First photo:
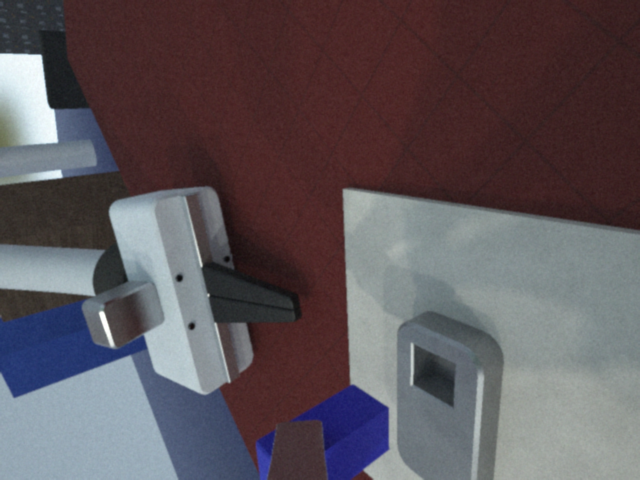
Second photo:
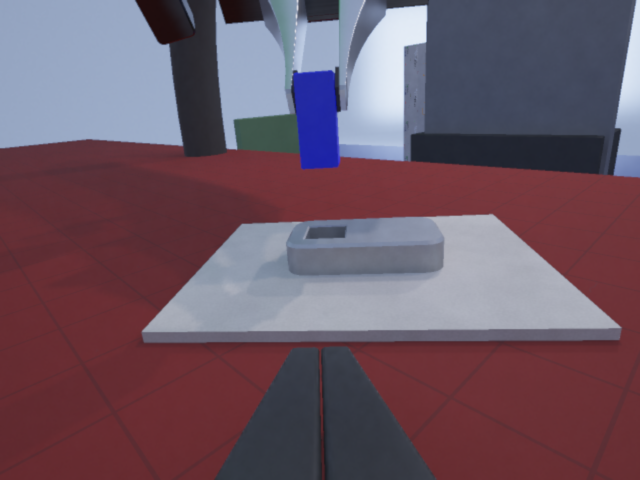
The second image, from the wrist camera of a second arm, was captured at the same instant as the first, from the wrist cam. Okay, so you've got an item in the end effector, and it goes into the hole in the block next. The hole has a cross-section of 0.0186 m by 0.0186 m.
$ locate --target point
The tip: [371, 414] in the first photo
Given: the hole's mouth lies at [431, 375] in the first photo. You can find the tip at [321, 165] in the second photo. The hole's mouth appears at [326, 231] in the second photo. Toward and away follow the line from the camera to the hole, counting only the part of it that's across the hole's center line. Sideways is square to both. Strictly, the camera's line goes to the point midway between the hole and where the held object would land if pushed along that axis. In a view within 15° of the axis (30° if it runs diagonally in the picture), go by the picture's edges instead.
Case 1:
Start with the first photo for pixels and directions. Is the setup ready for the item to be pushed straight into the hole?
Yes. It's lined up and straight, so slide it straight in.
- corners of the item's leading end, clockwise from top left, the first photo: [355, 385], [388, 407], [389, 446], [357, 421]
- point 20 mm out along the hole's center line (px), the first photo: [396, 399]
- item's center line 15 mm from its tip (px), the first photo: [338, 437]
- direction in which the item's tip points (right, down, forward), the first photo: [0.78, -0.23, 0.59]
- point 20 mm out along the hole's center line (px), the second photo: [323, 190]
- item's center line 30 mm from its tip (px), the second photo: [316, 96]
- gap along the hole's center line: 31.9 mm
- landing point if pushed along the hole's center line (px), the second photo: [325, 231]
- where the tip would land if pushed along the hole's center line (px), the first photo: [431, 375]
